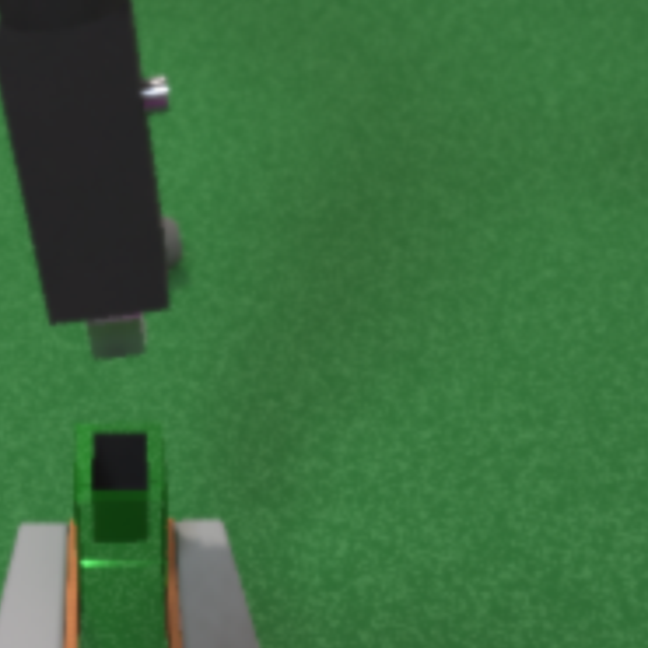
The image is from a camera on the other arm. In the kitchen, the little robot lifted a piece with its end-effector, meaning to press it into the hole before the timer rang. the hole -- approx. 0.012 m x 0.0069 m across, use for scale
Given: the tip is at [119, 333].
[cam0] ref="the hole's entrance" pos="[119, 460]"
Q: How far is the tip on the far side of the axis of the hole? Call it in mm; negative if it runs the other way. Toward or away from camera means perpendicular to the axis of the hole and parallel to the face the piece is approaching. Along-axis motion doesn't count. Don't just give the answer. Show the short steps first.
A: Tip at [119, 333], hole at [119, 460]
Gap along the axis ≈ 11.6 mm
Pushed straight in, it lands at [121, 409]
Its miss has a component of 50.1 px farther from the camera
Scale that way ≈ 4.5 px/mm
Offset = 50.1 / 4.5 = 11.1 mm
Answer: 11.1

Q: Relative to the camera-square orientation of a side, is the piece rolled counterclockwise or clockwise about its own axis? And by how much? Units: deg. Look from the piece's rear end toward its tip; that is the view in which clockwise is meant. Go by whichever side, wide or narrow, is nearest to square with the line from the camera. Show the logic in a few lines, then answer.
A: Across its tip, its midline runs from [95, 336] to [144, 330]
Square to the camera, that would run from [95, 337] to [143, 328]
So it's rolled about 5° clockwise
Answer: clockwise, 5 degrees

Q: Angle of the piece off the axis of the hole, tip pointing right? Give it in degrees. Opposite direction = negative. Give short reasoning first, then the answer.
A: Tip at [119, 333]
30 mm back along its center line: [79, 104]
If it were straight, that would be at [115, 97]
The difference has a component of 35.7 px left
At about 9.04 px/mm, that's 35.7 / 9.04 = 3.9 mm
Its rear end leans asin(3.9 / 30) = 7° that way, so its tip points right
Answer: 7

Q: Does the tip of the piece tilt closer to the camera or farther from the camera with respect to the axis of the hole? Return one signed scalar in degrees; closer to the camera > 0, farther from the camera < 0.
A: -2

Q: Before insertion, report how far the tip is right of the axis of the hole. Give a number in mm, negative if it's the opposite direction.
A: 0.3

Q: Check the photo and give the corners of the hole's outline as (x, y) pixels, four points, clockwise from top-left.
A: [92, 432], [146, 431], [149, 489], [91, 490]

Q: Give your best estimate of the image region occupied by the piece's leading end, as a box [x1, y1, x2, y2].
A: [94, 307, 144, 360]

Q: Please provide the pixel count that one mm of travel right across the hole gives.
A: 8.1

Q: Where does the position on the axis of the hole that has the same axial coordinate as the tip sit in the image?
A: [118, 380]

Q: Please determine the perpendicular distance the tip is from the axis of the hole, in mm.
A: 11.1 mm
